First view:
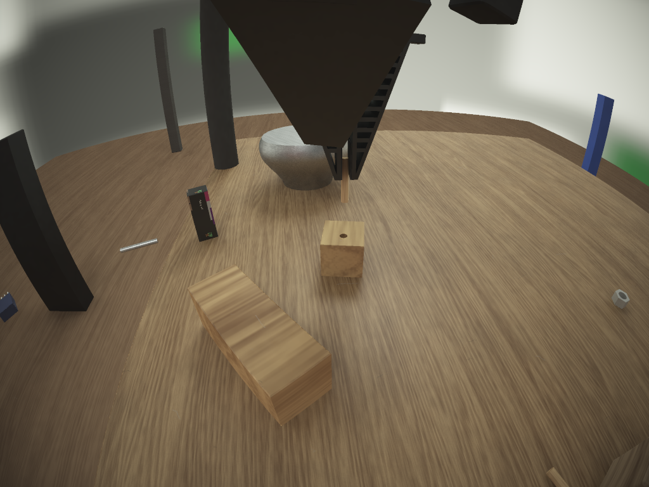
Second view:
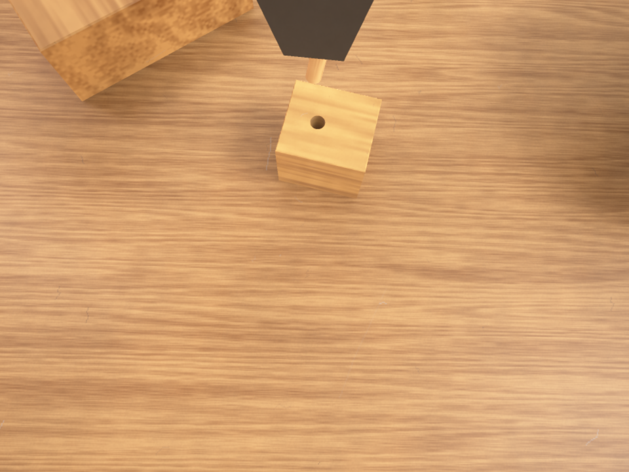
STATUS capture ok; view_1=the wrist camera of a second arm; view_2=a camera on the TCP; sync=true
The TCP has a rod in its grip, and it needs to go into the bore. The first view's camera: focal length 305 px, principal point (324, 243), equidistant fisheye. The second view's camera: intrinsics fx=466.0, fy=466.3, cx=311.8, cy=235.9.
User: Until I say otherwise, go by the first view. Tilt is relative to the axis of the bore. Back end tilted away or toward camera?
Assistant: away
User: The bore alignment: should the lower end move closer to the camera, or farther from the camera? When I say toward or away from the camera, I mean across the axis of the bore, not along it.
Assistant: Farther
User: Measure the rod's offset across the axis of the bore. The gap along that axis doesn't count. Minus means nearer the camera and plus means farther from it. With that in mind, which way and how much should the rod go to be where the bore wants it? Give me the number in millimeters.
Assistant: +2.2 mm
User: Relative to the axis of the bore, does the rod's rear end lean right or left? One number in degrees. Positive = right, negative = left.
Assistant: -1
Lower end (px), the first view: (344, 201)
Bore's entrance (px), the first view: (343, 235)
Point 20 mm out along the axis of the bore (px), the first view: (343, 212)
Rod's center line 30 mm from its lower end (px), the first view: (344, 159)
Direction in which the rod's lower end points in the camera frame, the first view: [0.03, 0.88, 0.47]
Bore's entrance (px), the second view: (317, 122)
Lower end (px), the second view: (313, 76)
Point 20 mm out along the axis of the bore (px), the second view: (319, 93)
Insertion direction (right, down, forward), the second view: [-0.02, 0.26, 0.97]
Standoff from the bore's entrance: 0.0299 m
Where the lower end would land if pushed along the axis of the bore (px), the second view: (311, 122)
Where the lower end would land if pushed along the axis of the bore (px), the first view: (344, 237)
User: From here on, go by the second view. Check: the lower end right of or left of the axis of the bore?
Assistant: Left
